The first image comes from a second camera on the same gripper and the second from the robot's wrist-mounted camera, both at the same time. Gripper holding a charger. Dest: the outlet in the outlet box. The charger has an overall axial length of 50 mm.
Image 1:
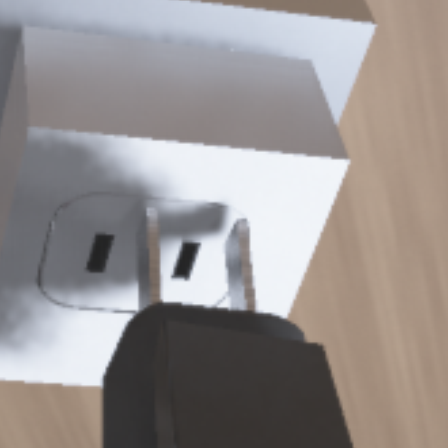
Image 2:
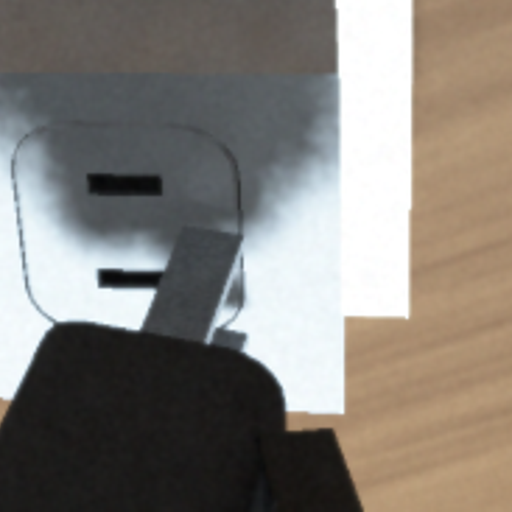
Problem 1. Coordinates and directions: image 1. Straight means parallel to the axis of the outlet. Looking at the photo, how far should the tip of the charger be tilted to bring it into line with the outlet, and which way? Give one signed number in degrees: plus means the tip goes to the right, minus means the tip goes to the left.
-6.2°

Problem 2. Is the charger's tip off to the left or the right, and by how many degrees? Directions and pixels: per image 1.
The right, 6.2°

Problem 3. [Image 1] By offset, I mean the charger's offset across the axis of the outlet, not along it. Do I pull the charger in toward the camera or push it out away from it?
Push it out away from the camera, 6.7 mm.

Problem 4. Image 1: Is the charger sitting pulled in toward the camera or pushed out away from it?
Pulled in toward the camera, 6.7 mm.

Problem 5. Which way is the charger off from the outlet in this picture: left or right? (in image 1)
right

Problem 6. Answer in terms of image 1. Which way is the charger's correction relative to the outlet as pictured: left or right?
Left

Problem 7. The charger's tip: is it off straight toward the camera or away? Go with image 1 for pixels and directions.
Toward, by 10.3°.

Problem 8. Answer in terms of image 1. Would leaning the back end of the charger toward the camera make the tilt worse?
No
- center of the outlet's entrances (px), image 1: (143, 257)
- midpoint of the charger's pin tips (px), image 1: (191, 224)
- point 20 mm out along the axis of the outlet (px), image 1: (161, 368)
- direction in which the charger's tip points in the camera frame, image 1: [0.00, -0.69, 0.72]
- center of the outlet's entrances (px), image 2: (128, 233)
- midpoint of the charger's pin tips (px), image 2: (217, 282)
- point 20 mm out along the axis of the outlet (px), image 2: (112, 376)
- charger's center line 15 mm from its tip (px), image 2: (179, 384)
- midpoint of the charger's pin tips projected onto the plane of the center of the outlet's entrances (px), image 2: (217, 269)
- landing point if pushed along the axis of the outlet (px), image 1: (188, 214)
